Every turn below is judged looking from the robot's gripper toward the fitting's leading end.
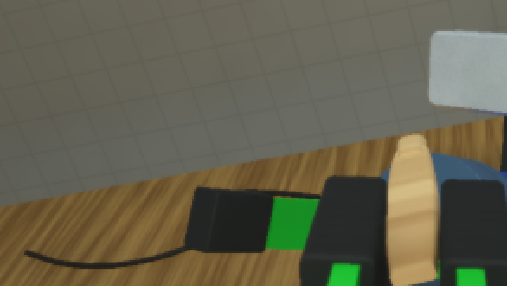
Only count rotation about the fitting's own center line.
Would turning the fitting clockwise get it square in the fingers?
Yes
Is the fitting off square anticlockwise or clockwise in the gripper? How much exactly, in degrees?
Anticlockwise, 15 deg
